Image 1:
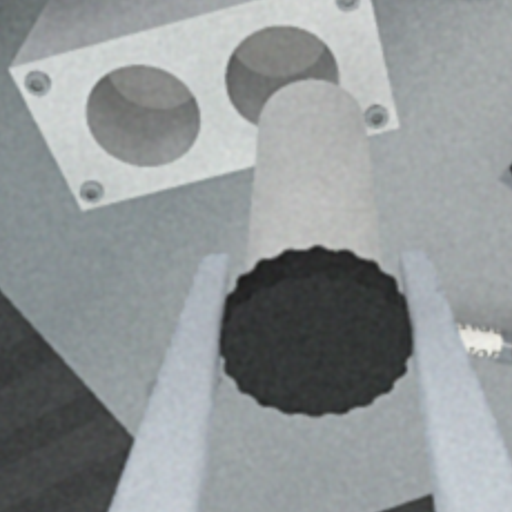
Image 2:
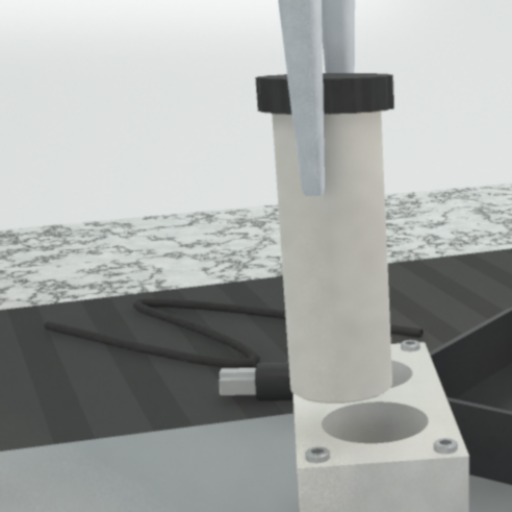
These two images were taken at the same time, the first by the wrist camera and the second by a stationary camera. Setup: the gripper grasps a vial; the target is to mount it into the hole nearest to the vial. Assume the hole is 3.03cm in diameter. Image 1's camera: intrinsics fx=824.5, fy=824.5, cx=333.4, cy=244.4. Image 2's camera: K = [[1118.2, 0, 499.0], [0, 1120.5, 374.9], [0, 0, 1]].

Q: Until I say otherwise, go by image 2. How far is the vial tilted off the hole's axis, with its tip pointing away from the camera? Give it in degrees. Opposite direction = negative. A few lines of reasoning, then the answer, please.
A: If it were straight, the vial would be seen about 69° from end-on
It's seen about 72° from end-on
Its back end leans 72 - 69 = 3° away from the camera, so its tip points towards the camera
So: -3

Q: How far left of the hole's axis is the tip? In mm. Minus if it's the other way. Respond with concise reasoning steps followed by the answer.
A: Tip at (342, 388), hole at (375, 421)
Gap along the axis ≈ 12.5 mm
Pushed straight in, it lands at (344, 430)
Its miss has a component of 31.6 px left
Scale that way ≈ 3.58 px/mm
Offset = 31.6 / 3.58 = 8.8 mm
So: 8.8

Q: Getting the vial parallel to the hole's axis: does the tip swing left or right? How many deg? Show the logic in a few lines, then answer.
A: Tip at (342, 388)
50 mm back along its center line: (332, 206)
If it were straight, that would be at (334, 208)
The difference has a component of 2.4 px left
At about 3.88 px/mm, that's 2.4 / 3.88 = 0.6 mm
Its back end leans asin(0.6 / 50) = 1° that way, so its tip points right
So: Left, 1°

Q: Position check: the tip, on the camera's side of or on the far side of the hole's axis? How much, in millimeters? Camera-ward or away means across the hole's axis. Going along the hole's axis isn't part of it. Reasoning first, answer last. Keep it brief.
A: Image 2: tip at (342, 388), hole at (375, 421)
Image 1: tip at (312, 127), hole at (282, 80)
Let g be the gap along the axis, d the offset away from image 2's camera, and s the offset to the right in image 2
s ≈ -8.8 mm
In image 2 it looks 9.3 mm out along the axis: 0.92 g + 0.39 d + 0.01 s = 9.3
In image 1 it looks 6.6 mm across the axis (right is positive): -0.99 d - 0.14 s = 6.6
Solving: g = 12.5 mm, d = -5.4 mm
So: Camera's side, 5.4 mm
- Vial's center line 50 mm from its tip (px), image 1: (314, 241)
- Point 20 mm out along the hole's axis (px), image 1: (285, 114)
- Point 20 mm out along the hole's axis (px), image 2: (373, 355)
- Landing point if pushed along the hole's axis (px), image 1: (309, 106)
